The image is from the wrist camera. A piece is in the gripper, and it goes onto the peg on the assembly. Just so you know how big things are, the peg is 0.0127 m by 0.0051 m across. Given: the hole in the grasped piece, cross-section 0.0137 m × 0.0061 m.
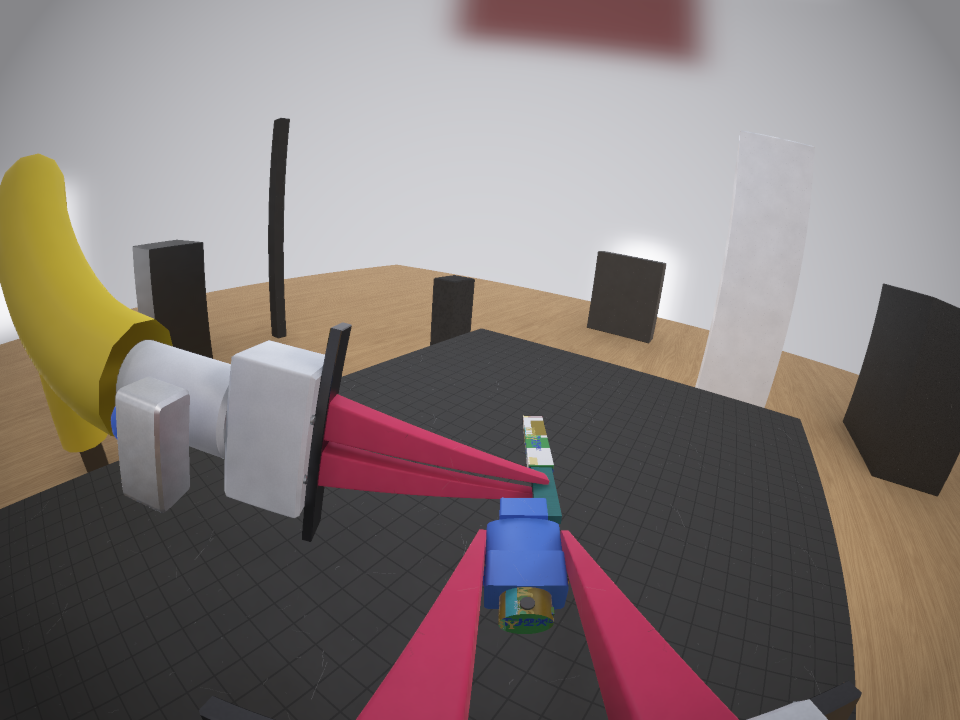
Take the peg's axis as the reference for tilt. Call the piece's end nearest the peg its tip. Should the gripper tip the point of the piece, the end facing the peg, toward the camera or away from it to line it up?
Away from it
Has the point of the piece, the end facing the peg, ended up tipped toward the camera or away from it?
Toward the camera
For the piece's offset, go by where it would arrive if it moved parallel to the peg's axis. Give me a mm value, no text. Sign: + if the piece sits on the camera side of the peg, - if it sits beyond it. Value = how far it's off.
11.3
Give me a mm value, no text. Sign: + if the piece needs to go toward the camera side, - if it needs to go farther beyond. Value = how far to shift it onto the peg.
-11.3
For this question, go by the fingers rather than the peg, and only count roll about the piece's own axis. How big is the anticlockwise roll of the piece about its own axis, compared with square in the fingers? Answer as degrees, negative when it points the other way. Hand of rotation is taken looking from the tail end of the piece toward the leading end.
0
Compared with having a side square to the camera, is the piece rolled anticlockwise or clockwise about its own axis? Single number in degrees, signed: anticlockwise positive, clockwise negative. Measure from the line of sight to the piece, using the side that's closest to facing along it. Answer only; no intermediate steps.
-5
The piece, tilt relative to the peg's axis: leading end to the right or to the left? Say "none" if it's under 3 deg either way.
none
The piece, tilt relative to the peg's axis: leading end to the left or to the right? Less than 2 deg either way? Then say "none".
none
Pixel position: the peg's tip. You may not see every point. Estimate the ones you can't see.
x=548, y=520
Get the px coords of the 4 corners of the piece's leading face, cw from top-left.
x=500, y=497, x=546, y=497, x=543, y=519, x=499, y=518
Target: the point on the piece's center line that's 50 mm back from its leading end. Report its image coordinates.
x=525, y=593
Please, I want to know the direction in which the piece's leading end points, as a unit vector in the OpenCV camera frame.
[0.06, -0.36, 0.93]
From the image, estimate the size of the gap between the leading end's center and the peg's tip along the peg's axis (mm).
4.2 mm
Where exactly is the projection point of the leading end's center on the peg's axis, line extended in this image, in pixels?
x=549, y=524
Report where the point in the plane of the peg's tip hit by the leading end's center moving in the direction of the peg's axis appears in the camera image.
x=522, y=503
